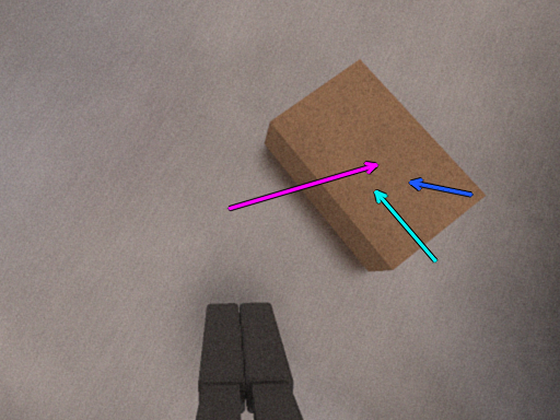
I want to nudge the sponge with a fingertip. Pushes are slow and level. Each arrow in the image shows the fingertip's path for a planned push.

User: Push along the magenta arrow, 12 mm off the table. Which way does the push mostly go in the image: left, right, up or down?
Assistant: right

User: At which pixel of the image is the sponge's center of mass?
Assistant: [364, 166]

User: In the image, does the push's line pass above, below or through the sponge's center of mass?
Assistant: Through it

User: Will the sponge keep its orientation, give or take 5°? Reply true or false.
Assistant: true
